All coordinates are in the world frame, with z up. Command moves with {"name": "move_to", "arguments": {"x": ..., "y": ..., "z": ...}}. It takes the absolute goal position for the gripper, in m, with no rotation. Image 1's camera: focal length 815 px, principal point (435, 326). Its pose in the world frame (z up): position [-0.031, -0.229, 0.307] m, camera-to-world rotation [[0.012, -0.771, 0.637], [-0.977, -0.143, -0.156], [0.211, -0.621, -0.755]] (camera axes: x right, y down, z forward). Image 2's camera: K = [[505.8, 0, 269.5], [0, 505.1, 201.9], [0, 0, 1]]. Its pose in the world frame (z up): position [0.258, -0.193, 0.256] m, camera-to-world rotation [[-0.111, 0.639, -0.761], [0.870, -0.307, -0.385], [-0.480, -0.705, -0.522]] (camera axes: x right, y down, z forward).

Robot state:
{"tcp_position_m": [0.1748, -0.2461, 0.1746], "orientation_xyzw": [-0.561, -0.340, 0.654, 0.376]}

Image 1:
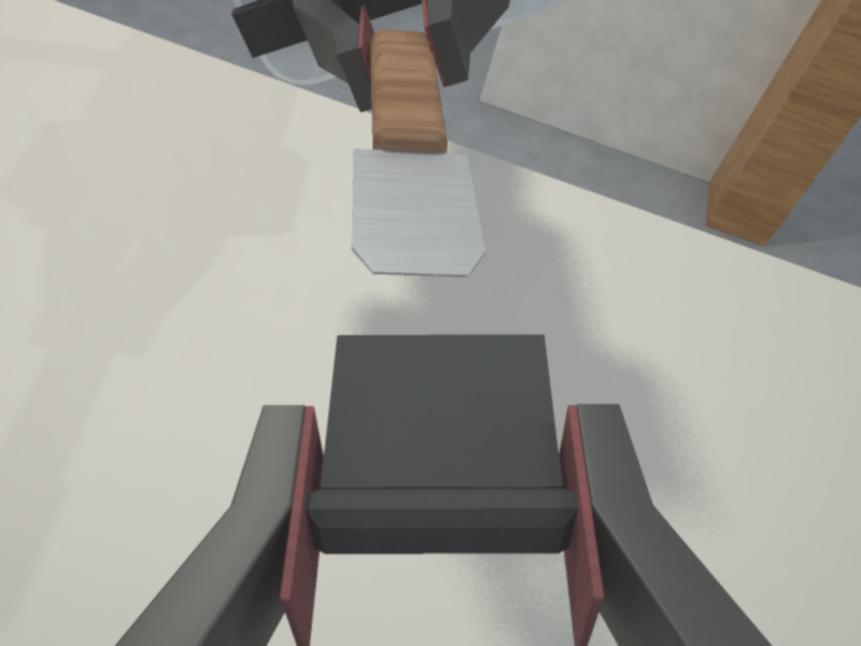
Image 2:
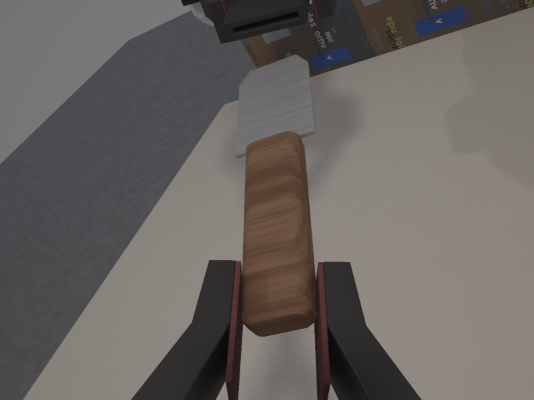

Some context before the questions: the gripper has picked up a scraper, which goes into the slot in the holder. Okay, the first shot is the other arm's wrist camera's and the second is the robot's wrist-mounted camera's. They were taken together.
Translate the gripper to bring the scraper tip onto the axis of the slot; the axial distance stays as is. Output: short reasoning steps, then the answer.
Now at [0.1748, -0.2461, 0.1746]
Move by [0.0004, -0.0023, 0.0069]
x: 0.1748 + 0.0004 = 0.1752
y: -0.2461 - 0.0023 = -0.2484
z: 0.1746 + 0.0069 = 0.1815
=> {"name": "move_to", "arguments": {"x": 0.1752, "y": -0.2484, "z": 0.1815}}
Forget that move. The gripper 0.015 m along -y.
{"name": "move_to", "arguments": {"x": 0.1748, "y": -0.2611, "z": 0.1746}}
